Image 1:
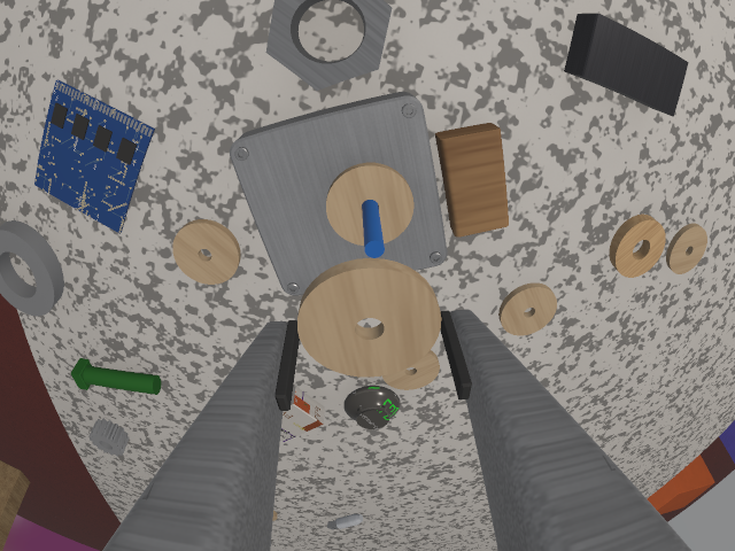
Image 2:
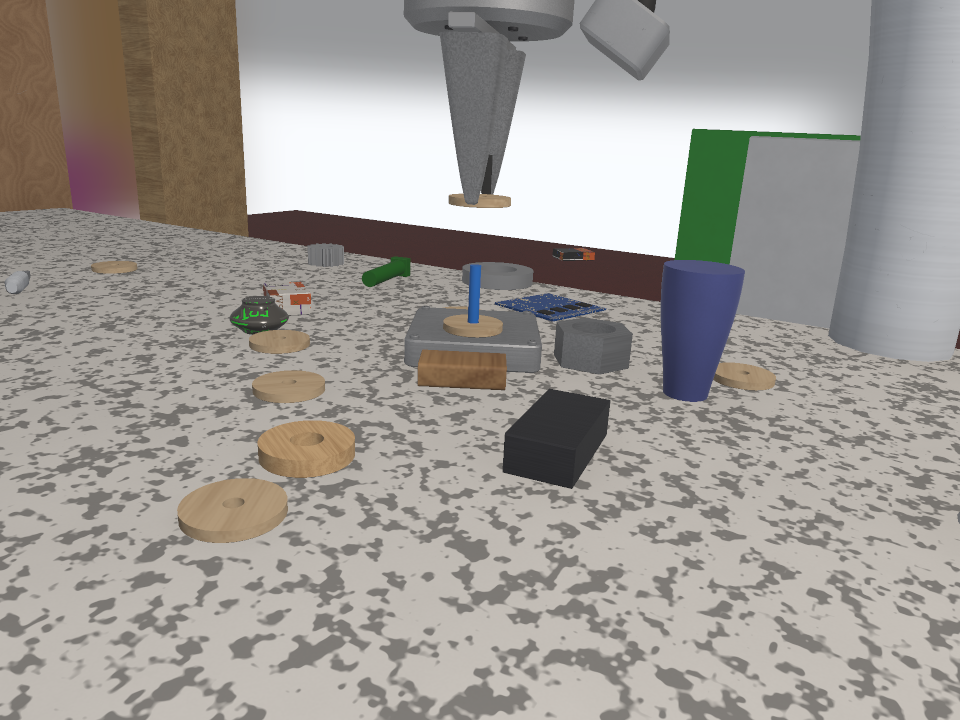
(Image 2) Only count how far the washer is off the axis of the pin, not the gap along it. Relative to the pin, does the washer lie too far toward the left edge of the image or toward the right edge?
It lies too far toward the right edge.

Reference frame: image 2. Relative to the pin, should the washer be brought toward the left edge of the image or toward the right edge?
It should be brought toward the left edge.

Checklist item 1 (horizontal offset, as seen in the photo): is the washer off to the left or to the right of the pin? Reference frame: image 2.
Right

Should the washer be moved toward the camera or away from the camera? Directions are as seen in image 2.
toward the camera
